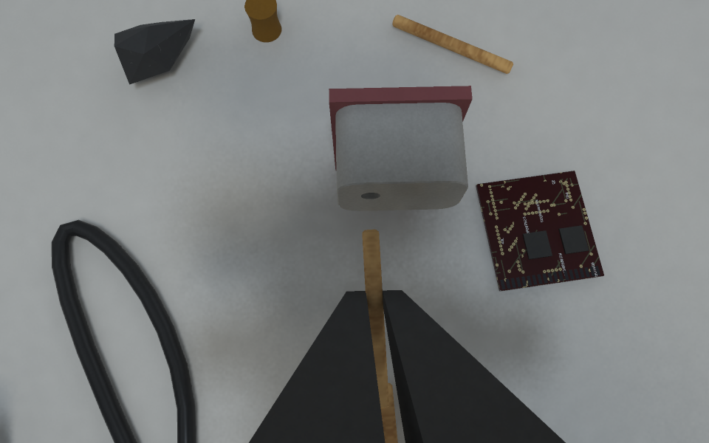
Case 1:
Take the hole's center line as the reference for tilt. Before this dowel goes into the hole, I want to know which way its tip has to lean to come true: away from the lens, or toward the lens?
Away from the lens
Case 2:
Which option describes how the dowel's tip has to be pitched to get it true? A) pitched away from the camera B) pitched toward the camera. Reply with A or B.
A
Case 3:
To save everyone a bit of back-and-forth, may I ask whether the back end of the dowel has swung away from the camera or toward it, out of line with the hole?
Away
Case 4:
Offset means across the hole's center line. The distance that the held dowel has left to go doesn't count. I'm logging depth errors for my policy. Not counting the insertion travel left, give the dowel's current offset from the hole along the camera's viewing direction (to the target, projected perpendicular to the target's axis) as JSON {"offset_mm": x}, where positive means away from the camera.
{"offset_mm": 4.1}
